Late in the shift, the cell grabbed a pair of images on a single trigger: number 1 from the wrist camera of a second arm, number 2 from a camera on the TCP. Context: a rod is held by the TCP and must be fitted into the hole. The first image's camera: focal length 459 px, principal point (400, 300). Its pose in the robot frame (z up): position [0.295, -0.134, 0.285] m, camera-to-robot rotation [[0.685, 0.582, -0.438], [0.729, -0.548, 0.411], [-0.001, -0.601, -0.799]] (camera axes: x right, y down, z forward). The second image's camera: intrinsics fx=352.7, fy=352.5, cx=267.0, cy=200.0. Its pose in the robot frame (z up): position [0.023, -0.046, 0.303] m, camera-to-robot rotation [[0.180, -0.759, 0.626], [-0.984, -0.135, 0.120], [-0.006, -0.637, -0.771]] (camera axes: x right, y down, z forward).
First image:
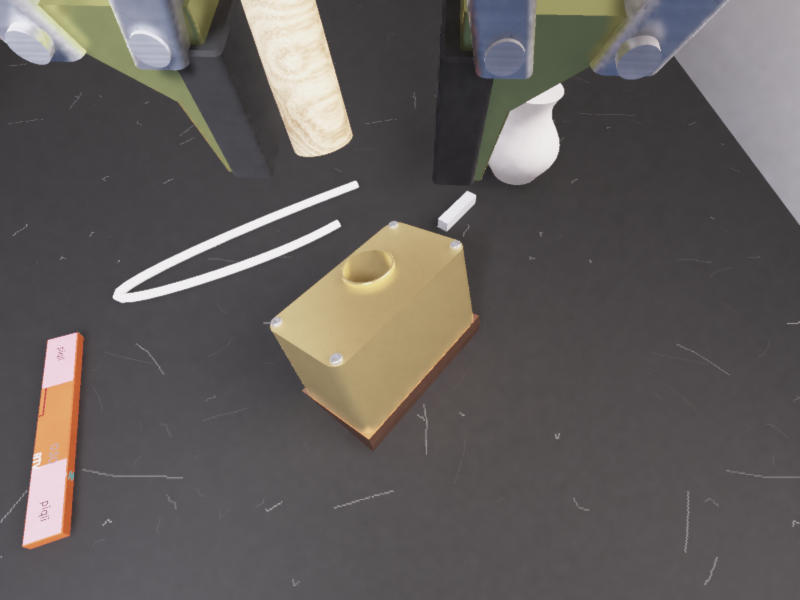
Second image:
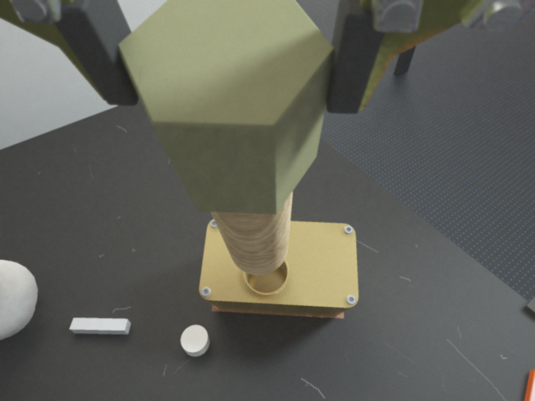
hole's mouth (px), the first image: (367, 265)
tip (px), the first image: (323, 141)
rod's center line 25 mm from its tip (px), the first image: (306, 91)
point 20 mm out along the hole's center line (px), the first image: (358, 239)
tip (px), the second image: (258, 246)
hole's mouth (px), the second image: (266, 271)
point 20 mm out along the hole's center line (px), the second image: (265, 265)
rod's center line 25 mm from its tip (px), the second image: (255, 229)
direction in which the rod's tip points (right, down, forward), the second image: [0.03, 0.41, 0.91]
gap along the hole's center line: 79.3 mm
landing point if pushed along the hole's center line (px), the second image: (263, 277)
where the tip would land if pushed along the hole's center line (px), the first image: (363, 262)
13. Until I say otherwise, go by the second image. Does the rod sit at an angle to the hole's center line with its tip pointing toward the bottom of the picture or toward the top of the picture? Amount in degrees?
1 degree down
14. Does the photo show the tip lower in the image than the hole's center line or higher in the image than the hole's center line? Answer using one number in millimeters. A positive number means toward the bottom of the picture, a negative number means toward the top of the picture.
4.3
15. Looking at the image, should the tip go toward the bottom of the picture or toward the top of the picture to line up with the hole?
up
